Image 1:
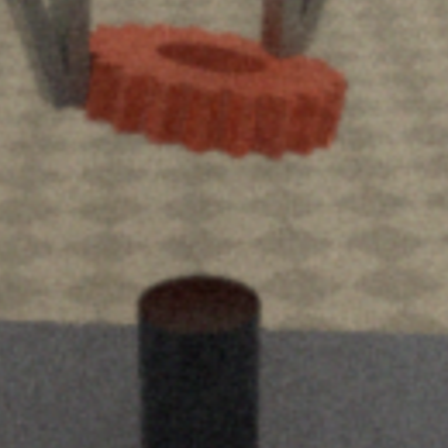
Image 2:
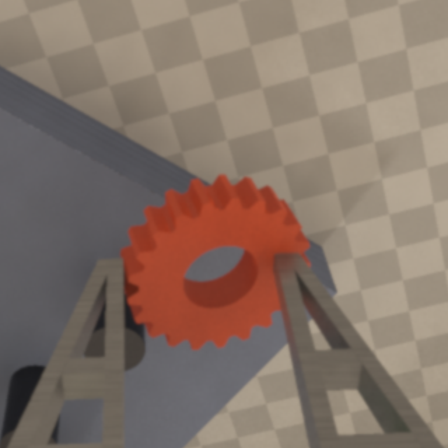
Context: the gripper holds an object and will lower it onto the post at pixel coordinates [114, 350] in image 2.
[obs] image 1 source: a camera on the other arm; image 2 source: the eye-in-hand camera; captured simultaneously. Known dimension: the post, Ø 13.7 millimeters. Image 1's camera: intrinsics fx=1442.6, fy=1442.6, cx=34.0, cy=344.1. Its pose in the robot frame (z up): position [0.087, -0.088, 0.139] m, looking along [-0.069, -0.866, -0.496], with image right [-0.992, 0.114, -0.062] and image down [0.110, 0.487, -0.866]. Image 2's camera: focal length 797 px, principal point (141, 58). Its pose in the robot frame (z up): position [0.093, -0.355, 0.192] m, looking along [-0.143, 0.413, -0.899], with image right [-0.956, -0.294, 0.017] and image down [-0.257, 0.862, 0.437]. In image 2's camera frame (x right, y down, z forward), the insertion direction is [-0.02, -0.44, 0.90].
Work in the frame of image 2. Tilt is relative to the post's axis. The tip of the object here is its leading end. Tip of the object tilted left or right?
Left
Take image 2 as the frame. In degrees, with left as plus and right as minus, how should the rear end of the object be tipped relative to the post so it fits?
+12°
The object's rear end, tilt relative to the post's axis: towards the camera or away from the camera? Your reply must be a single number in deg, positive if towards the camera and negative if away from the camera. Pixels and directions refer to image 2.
-1
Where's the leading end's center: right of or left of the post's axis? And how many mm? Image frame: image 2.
right, 20.4 mm
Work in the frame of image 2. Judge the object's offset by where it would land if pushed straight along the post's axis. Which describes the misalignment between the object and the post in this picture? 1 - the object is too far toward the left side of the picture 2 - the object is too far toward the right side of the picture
2
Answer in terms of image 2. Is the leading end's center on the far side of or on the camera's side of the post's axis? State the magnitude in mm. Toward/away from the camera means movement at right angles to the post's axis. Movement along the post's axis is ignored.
camera's side, 32.0 mm
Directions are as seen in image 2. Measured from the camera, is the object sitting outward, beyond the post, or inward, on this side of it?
Inward
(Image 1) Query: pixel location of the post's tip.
(198, 302)
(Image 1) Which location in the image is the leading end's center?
(200, 114)
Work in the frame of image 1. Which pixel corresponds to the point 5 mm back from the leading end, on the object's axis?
(207, 77)
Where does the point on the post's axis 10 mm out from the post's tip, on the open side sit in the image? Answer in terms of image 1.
(198, 220)
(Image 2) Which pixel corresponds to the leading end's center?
(208, 251)
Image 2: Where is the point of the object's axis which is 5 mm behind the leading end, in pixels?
(216, 268)
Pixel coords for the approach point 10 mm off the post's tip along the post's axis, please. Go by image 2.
(113, 387)
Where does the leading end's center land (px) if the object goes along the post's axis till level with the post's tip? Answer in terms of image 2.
(205, 227)
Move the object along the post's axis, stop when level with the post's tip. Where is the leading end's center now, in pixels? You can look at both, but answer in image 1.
(200, 167)
